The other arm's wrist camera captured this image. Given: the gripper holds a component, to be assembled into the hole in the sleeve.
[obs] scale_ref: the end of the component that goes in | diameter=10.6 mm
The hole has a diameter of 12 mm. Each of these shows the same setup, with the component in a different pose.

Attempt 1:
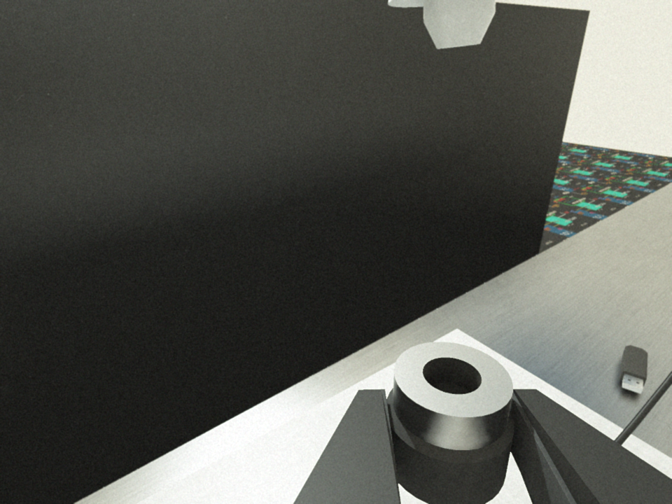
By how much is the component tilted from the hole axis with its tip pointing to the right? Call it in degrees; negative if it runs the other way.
+4

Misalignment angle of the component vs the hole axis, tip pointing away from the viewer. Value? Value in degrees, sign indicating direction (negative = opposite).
+3

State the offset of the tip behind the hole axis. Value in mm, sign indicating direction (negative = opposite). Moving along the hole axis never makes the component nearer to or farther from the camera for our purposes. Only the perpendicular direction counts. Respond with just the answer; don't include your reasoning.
+1
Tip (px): [458, 46]
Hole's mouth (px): [451, 374]

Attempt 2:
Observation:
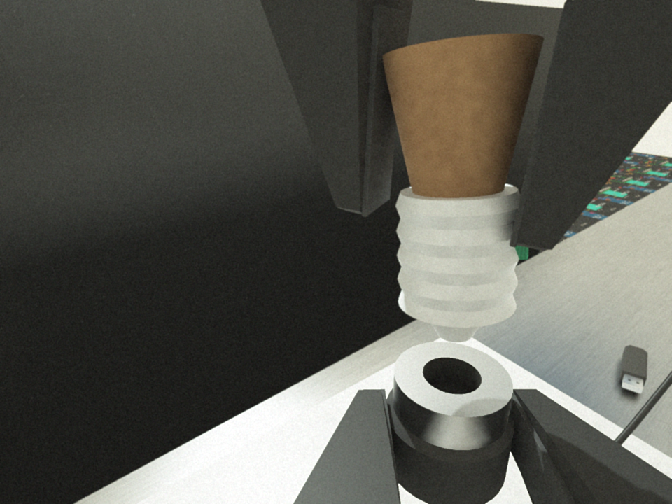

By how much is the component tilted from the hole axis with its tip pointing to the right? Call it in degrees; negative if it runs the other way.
+4

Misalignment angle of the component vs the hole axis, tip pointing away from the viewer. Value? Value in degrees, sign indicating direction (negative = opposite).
-3

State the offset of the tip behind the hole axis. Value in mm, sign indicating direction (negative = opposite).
-2
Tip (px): [454, 334]
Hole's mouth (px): [451, 374]

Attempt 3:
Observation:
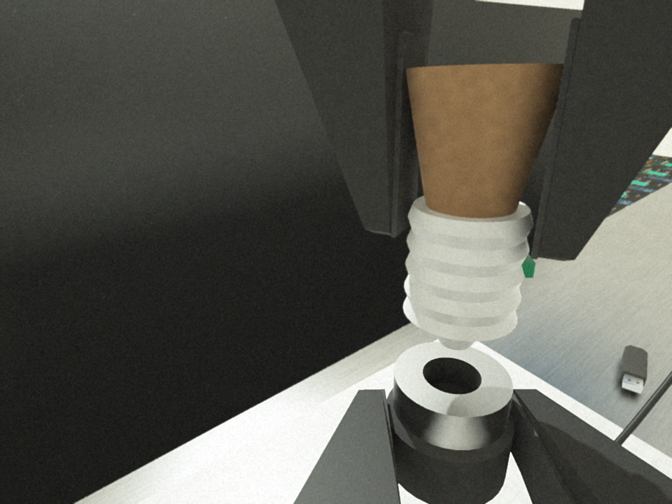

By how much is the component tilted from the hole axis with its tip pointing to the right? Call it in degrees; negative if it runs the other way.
0

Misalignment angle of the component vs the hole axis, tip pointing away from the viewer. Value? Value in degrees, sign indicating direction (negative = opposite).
0

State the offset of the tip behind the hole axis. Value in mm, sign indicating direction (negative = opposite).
0
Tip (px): [455, 340]
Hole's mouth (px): [451, 374]

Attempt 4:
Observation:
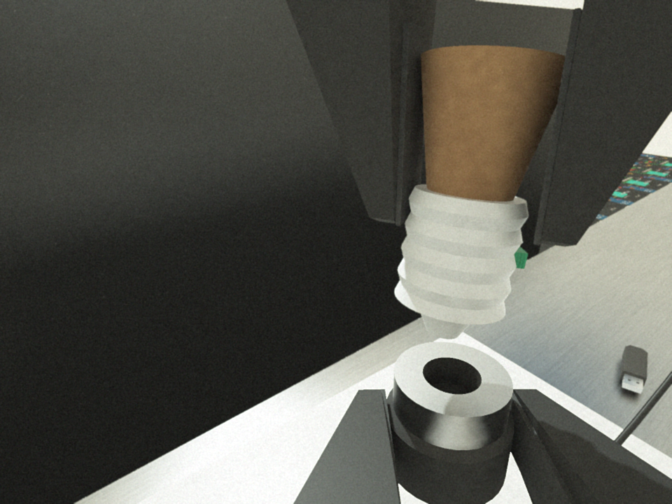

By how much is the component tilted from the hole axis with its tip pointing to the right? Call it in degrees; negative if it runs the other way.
-5

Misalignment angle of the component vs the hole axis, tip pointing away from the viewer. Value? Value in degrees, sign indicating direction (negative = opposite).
-7

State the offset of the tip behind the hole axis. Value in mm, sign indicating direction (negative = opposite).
0
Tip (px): [442, 331]
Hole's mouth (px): [451, 374]

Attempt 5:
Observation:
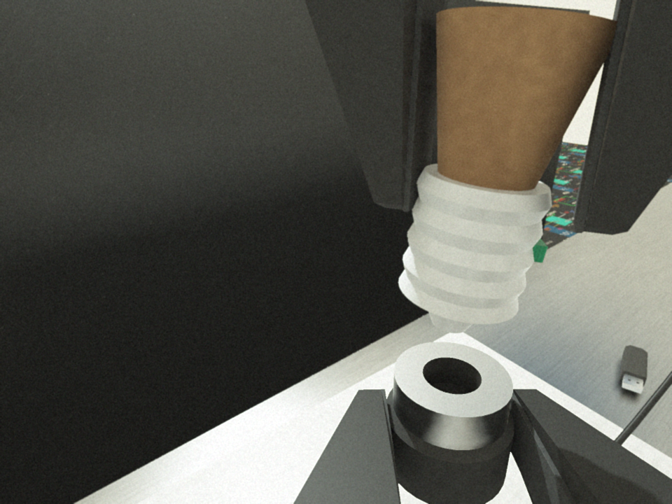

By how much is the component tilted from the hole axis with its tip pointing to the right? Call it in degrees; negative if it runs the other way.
-7

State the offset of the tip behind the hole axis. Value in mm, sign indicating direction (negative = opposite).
-4
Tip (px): [449, 323]
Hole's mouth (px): [451, 374]

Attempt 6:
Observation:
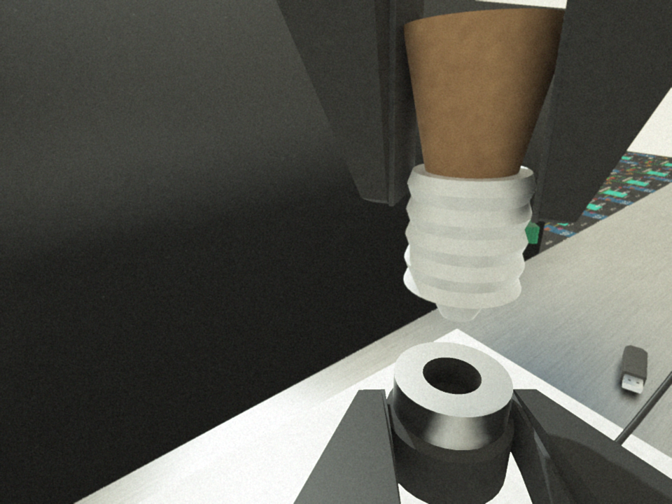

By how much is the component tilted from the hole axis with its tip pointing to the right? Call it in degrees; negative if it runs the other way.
+1

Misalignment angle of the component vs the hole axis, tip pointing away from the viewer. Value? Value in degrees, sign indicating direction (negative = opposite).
0

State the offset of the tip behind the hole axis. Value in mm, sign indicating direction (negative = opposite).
0
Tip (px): [457, 313]
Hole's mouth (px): [451, 374]

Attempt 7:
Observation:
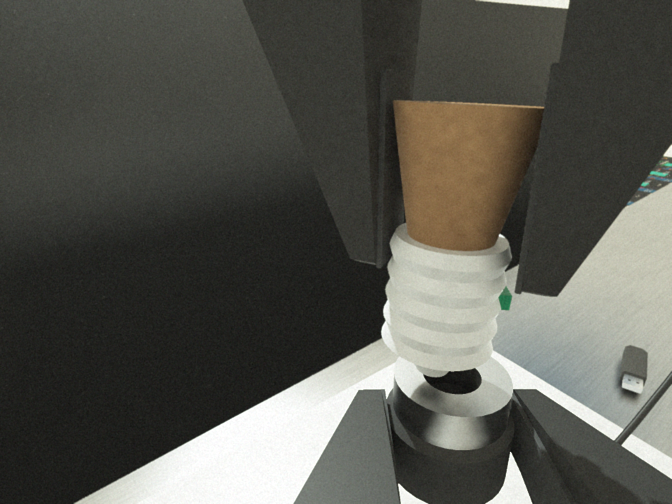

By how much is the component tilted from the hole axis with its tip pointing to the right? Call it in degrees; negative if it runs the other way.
-3

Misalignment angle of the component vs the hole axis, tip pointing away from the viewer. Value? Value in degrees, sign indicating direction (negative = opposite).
-2

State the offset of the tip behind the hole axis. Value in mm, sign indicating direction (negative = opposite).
-3
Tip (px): [431, 366]
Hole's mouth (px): [451, 374]

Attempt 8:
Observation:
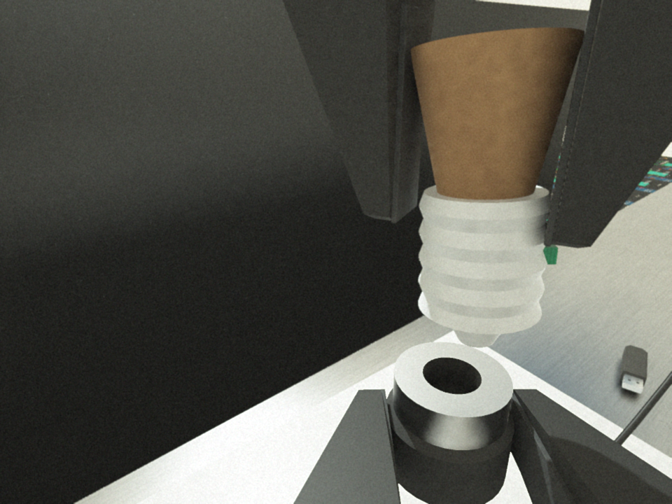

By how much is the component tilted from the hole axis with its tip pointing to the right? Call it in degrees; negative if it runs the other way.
+3

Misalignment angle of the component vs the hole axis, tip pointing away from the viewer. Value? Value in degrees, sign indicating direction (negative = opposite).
-3

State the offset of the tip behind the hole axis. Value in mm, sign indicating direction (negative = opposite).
-3
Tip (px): [475, 338]
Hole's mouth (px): [451, 374]
